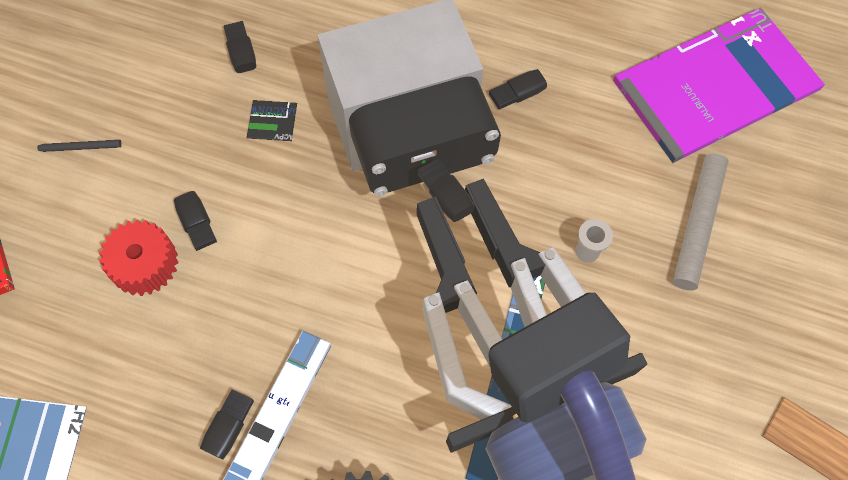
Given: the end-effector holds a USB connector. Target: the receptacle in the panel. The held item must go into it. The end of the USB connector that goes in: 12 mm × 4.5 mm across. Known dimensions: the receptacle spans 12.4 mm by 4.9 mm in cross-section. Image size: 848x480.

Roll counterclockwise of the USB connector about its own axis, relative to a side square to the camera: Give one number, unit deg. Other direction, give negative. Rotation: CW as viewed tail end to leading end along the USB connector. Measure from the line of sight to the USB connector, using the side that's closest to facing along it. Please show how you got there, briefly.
Across its leading end, its midline runs from (417, 172) to (438, 160)
Square to the camera, that would run from (418, 173) to (437, 158)
So it's rolled about 18° clockwise
=> -18

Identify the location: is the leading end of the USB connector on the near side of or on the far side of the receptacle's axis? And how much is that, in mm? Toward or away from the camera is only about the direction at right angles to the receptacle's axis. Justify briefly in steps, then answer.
Leading end at (428, 166), receptacle at (423, 156)
Gap along the axis ≈ 6.5 mm
Pushed straight in, it lands at (423, 155)
Its miss has a component of 1.3 px to the near side
Scale that way ≈ 0.92 px/mm
Offset = 1.3 / 0.92 = 1.4 mm
=> 1.4 mm to the near side

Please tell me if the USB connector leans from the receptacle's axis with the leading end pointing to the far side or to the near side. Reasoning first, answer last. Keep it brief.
Leading end at (428, 166)
30 mm back along its center line: (461, 211)
If it were straight, that would be at (448, 219)
The difference has a component of 1.4 px to the near side
At about 0.8 px/mm, that's 1.4 / 0.8 = 1.7 mm
Its tail end leans asin(1.7 / 30) = 3° that way, so its leading end points to the far side
=> far side

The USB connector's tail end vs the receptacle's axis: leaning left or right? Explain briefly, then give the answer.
Leading end at (428, 166)
30 mm back along its center line: (461, 211)
If it were straight, that would be at (448, 219)
The difference has a component of 15.2 px right
At about 2.12 px/mm, that's 15.2 / 2.12 = 7.2 mm
Its tail end leans asin(7.2 / 30) = 14° that way, so its leading end points left
=> right

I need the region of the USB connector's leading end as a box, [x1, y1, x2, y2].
[417, 158, 438, 174]

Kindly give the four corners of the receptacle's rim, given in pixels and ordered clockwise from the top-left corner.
(411, 157), (435, 150), (435, 155), (411, 162)

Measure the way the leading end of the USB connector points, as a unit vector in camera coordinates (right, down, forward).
[-0.52, -0.74, 0.42]
